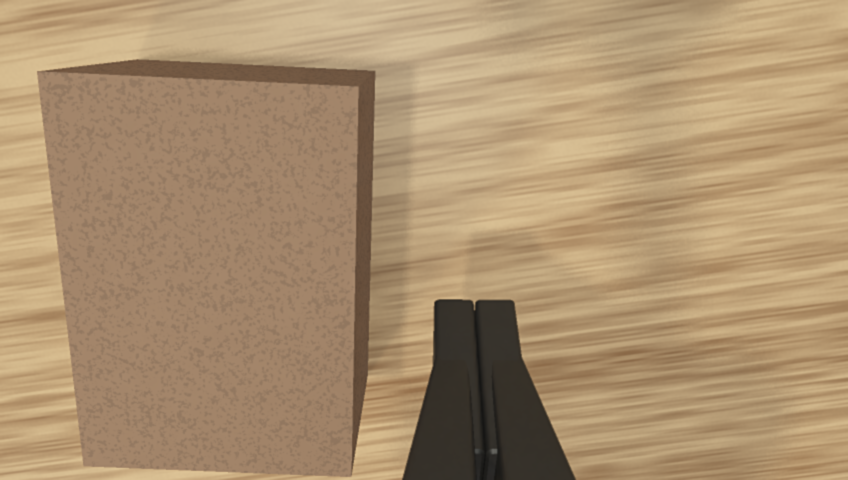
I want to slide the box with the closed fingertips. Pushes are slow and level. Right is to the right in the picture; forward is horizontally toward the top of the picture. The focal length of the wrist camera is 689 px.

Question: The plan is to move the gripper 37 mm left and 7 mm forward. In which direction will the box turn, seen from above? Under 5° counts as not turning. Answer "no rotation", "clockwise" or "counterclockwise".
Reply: no rotation
